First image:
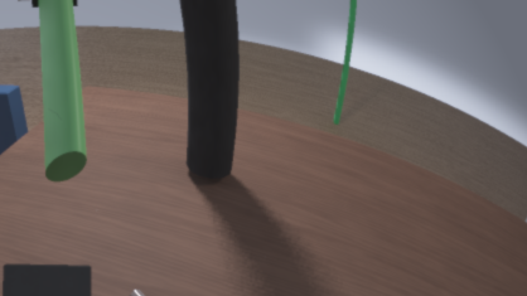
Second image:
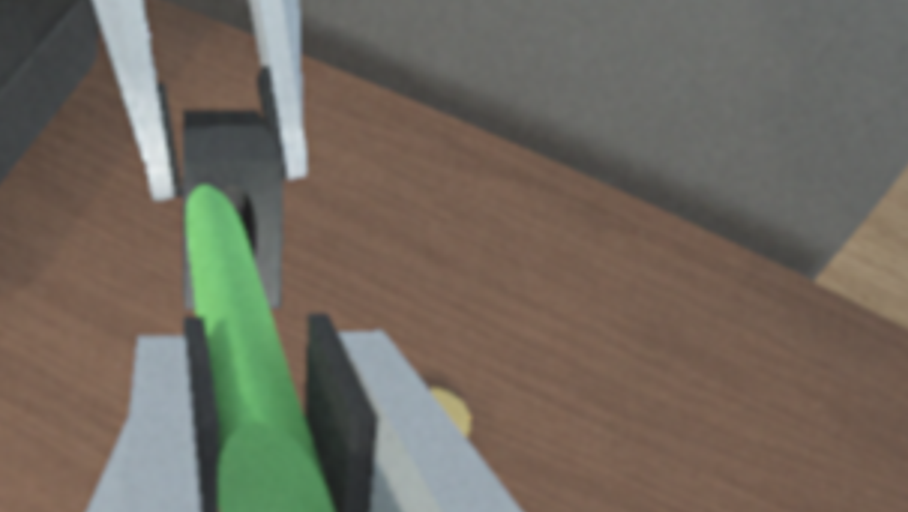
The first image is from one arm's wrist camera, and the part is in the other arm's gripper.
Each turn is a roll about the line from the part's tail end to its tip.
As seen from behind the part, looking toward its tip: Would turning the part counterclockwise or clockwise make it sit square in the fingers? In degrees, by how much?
Clockwise, 17°
